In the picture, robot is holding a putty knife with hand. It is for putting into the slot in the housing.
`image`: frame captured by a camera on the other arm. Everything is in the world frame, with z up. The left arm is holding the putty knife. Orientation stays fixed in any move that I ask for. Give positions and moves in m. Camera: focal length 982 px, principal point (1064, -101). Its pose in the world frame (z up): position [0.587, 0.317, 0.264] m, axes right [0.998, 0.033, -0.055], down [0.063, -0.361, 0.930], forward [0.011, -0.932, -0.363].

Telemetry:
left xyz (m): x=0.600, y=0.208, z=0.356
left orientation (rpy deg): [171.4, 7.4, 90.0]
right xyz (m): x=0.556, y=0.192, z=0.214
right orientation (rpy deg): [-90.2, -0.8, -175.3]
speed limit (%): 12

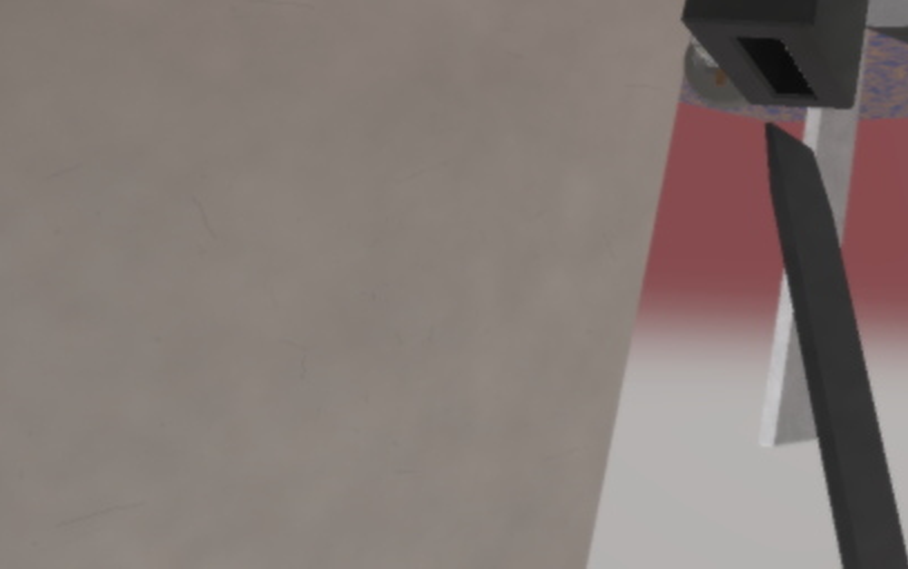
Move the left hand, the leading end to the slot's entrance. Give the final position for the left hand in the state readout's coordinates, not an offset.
x=0.598, y=0.210, z=0.349
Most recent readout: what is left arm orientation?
[171.4, 7.4, 90.0]
